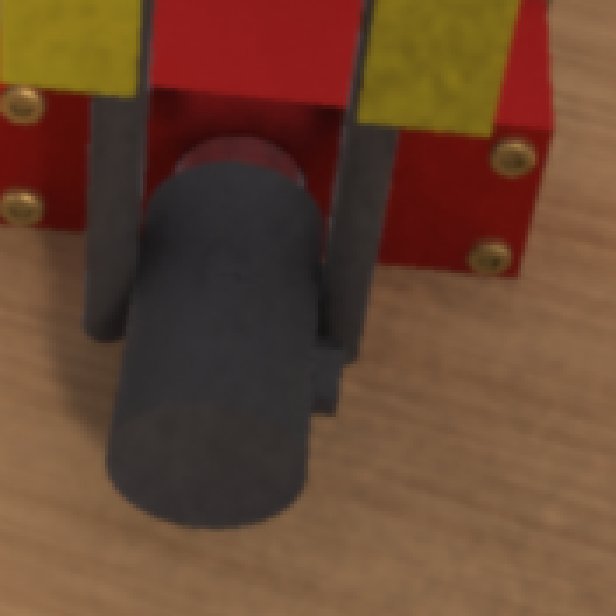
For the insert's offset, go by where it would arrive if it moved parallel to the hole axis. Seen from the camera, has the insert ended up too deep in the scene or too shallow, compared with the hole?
Too shallow

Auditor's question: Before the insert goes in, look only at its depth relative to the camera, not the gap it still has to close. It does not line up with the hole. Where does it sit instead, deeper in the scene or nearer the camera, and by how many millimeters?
Nearer the camera, 2.1 mm
